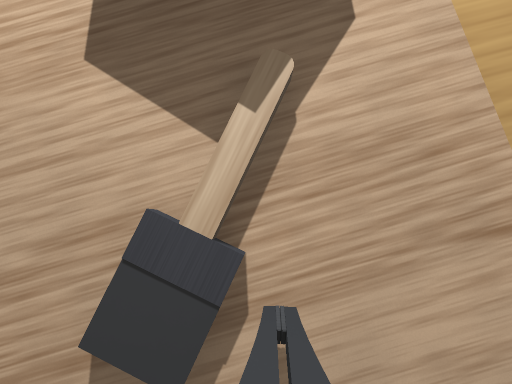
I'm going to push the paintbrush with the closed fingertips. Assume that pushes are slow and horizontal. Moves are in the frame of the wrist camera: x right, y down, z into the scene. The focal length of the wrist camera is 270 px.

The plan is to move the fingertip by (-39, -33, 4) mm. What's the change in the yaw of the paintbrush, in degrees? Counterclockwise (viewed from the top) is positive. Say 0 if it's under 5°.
0

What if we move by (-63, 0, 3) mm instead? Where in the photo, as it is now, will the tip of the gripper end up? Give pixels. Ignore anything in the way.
(149, 309)

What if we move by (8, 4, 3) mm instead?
(294, 318)

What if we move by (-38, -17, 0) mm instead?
(200, 276)

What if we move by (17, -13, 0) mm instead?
(314, 285)

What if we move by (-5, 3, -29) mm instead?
(273, 354)
